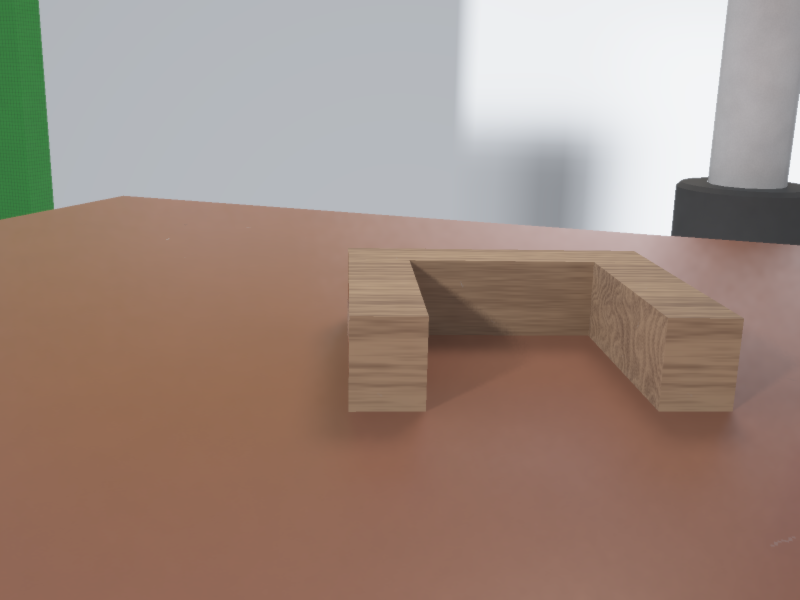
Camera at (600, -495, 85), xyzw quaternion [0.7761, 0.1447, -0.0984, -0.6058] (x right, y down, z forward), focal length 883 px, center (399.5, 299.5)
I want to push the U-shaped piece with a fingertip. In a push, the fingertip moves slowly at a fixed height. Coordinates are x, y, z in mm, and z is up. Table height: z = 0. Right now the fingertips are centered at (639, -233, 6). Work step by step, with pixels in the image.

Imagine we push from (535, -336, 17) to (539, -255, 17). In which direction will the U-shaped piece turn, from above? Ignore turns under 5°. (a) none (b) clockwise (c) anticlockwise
Center of mass: (508, 310)
Path: (361, 412) to (483, 318)
The line of the push goes through the center of mass.
That leaves almost no lever to turn it.
Answer: a
